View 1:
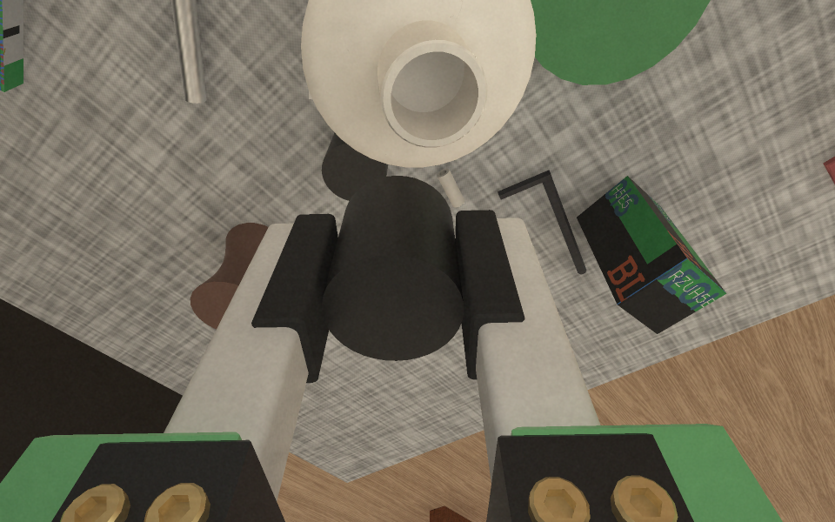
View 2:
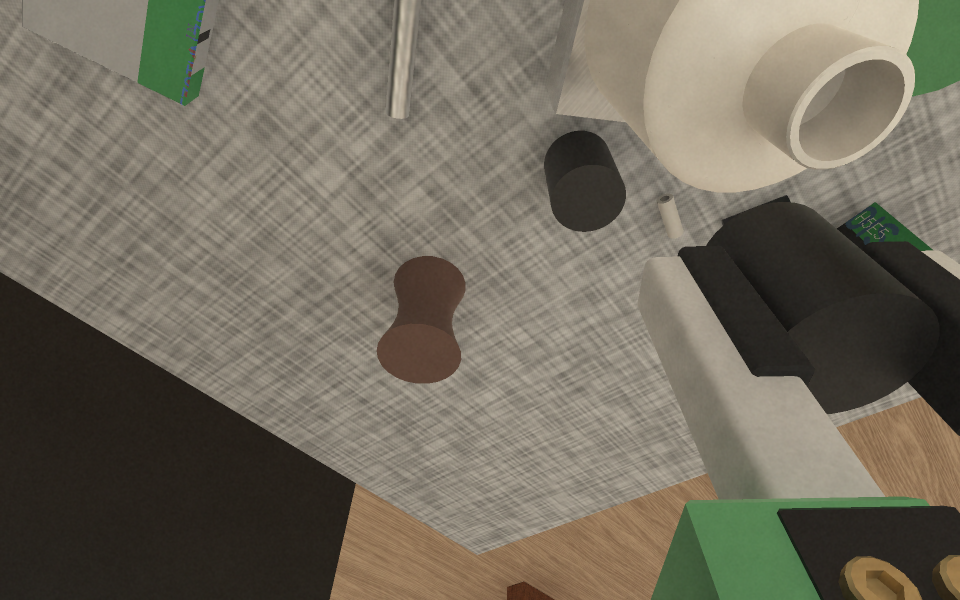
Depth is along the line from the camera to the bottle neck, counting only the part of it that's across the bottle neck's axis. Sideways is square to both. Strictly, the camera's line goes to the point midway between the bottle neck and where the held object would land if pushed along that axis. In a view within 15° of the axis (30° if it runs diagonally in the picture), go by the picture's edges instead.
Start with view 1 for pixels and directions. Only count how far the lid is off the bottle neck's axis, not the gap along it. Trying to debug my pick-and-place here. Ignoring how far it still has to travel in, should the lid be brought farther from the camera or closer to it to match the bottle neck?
Closer
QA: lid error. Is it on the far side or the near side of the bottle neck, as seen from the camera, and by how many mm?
Far side, 26.8 mm
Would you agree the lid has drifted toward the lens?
No
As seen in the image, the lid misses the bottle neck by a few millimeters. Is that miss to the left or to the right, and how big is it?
To the left, 14.3 mm
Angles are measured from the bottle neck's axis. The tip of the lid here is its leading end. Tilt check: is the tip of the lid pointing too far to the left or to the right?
right
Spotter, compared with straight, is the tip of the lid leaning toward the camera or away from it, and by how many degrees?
Away from the camera, 5.4°
